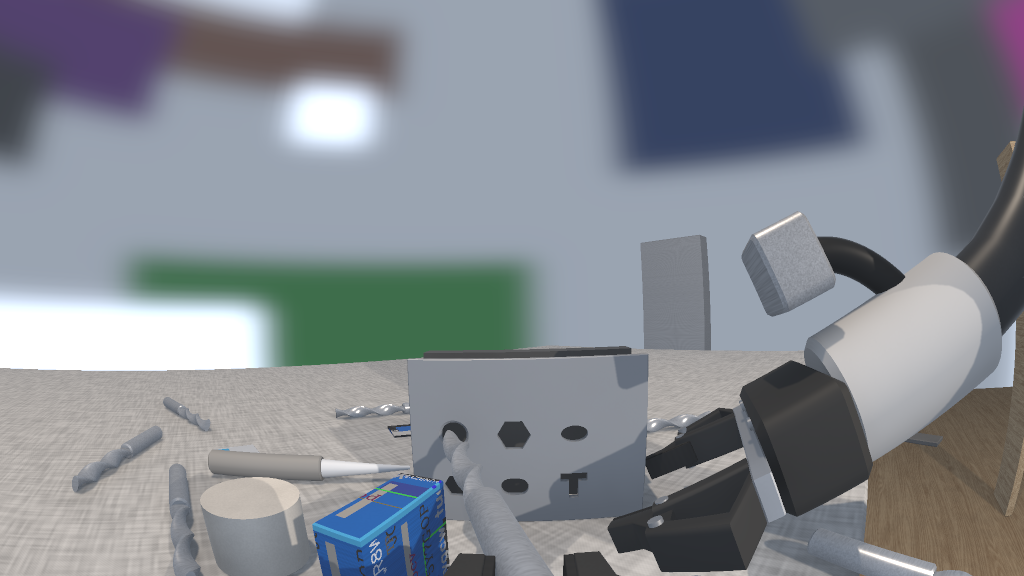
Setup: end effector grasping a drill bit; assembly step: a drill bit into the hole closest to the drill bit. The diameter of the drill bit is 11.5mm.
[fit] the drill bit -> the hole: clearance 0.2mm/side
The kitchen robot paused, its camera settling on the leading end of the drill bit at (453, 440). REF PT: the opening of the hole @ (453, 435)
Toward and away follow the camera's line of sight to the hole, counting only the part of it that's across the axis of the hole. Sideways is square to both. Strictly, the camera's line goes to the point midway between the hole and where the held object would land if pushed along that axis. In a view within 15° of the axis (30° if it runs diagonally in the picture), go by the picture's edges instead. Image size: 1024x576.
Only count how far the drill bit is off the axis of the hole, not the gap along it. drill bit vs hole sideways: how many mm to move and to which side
1.2 mm, left

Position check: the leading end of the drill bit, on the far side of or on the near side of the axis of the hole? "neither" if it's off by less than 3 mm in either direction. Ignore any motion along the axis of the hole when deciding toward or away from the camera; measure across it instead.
neither

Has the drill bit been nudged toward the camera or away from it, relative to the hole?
Away from it

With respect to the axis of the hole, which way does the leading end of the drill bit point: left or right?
left

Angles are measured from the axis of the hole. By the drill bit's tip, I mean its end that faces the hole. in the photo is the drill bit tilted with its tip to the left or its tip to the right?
left

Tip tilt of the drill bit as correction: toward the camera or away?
As correction, the tip should be tilted 10° toward the camera.

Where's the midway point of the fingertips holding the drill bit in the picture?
(529, 573)

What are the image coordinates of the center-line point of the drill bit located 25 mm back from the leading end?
(461, 457)

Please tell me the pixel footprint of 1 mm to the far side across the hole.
2.0

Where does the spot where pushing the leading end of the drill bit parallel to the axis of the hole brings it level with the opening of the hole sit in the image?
(453, 439)
